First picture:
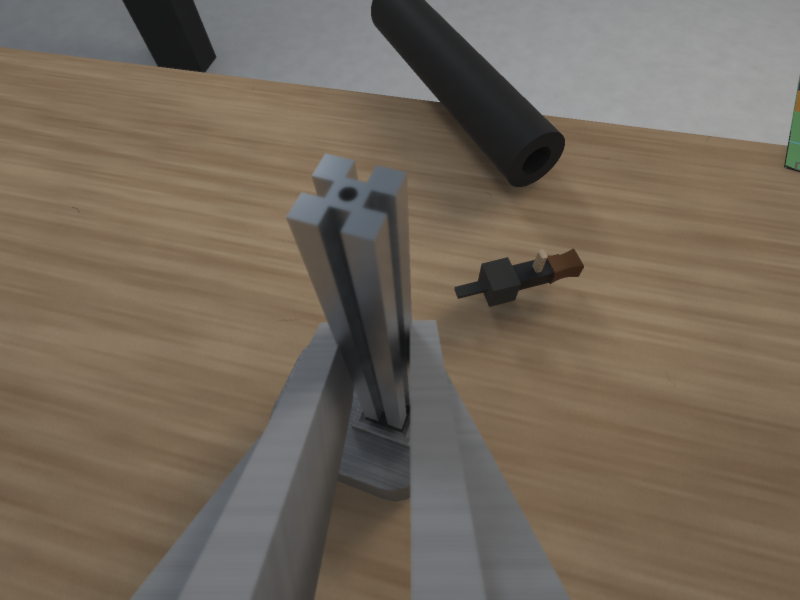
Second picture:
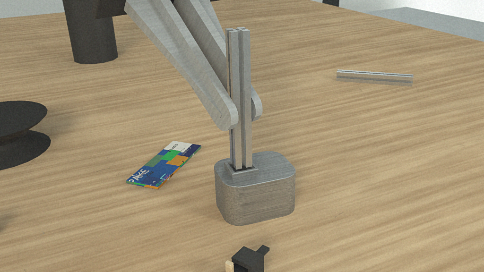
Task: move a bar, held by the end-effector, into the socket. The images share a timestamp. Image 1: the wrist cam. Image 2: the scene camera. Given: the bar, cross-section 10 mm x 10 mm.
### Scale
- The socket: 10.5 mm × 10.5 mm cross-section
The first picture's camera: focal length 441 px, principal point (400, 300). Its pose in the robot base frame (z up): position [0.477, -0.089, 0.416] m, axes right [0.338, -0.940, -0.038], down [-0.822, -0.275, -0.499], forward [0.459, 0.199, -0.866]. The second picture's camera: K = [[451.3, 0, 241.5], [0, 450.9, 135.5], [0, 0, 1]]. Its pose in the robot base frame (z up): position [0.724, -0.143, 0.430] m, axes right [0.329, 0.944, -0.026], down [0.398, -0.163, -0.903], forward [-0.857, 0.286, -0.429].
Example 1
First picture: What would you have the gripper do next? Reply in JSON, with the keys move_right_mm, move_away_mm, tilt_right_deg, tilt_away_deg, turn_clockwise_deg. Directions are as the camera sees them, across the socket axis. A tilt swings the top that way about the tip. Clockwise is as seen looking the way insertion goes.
{"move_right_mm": 0.0, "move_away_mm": -0.1, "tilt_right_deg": 0, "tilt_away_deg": 0, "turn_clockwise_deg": 0}
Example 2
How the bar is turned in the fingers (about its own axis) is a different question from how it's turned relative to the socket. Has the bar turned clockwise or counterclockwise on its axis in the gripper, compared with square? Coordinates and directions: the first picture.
clockwise
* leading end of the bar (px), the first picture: (390, 404)
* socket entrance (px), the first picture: (390, 405)
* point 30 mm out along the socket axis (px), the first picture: (382, 363)
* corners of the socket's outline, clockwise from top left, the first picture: (378, 381), (415, 393), (402, 431), (364, 418)
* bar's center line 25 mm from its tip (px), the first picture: (383, 370)
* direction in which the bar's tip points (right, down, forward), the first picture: [0.04, 0.50, 0.87]
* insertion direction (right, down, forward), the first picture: [0.04, 0.50, 0.87]
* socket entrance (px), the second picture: (241, 165)
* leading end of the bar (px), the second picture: (241, 164)
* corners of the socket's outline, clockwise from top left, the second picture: (229, 162), (246, 159), (252, 167), (235, 170)
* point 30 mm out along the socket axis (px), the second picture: (239, 117)
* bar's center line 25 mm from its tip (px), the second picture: (240, 124)
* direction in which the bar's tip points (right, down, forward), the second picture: [0.03, 0.90, 0.43]
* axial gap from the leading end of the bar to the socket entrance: 0.7 mm
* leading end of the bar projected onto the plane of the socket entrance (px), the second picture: (241, 165)
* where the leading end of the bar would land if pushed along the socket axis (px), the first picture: (390, 405)
